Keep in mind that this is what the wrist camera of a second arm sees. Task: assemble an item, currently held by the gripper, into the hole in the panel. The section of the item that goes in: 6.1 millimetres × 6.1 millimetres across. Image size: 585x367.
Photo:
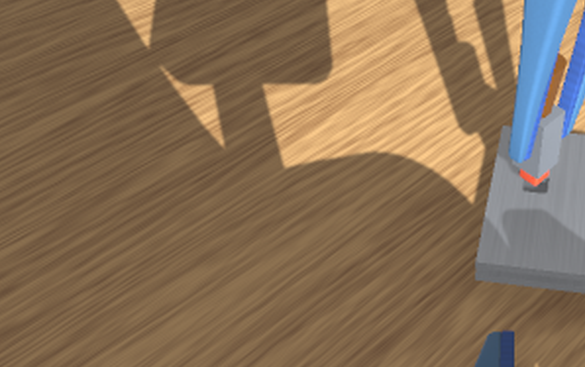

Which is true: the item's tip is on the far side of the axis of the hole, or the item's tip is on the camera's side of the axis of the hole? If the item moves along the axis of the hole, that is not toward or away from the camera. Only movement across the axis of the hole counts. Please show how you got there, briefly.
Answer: Lower end at [533, 175], hole at [535, 183]
Gap along the axis ≈ 4.2 mm
Pushed straight in, it lands at [532, 186]
Its miss has a component of 3.2 px towards the camera
Scale that way ≈ 2.47 px/mm
Offset = 3.2 / 2.47 = 1.3 mm
Final answer: camera's side
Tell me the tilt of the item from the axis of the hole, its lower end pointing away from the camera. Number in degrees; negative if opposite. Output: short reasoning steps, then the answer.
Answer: Lower end at [533, 175]
10 mm back along its center line: [536, 149]
If it were straight, that would be at [536, 148]
The difference has a component of 0.9 px towards the camera
At about 2.49 px/mm, that's 0.9 / 2.49 = 0.4 mm
Its upper end leans asin(0.4 / 10) = 2° that way, so its lower end points away from the camera
Final answer: 2
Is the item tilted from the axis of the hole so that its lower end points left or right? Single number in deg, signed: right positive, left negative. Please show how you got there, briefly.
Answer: Lower end at [533, 175]
10 mm back along its center line: [536, 149]
If it were straight, that would be at [536, 148]
The difference has a component of 0.6 px right
At about 3.72 px/mm, that's 0.6 / 3.72 = 0.2 mm
Its upper end leans asin(0.2 / 10) = 1° that way, so its lower end points left
Final answer: -1
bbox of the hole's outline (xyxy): [522, 173, 548, 193]
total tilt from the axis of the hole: 2°
